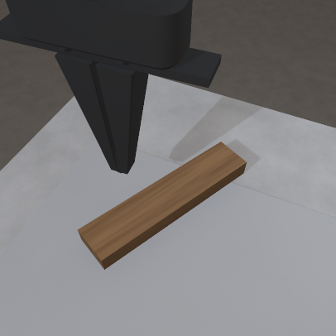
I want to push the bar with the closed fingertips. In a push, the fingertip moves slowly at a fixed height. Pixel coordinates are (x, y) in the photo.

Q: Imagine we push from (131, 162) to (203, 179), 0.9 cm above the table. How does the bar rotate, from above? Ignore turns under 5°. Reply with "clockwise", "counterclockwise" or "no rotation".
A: clockwise
